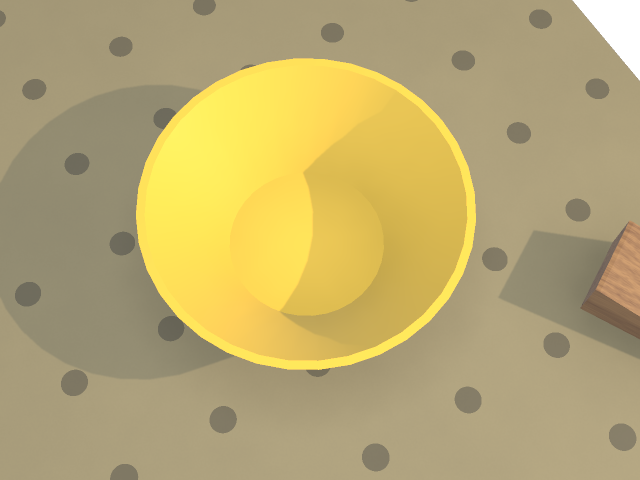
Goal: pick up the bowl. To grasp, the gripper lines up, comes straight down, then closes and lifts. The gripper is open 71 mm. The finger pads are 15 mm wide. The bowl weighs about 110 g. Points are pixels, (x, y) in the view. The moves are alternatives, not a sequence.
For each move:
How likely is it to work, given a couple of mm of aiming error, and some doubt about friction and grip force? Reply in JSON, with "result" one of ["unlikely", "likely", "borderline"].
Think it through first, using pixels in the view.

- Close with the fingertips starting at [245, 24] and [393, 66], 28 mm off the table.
Way in: clear.
Between the pads: nothing. They close 8 mm to the side of it.
Answer: {"result": "unlikely"}

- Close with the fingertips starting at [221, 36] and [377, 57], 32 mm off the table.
Way in: clear.
Between the pads: nothing. They close 6 mm to the side of it.
Answer: {"result": "unlikely"}
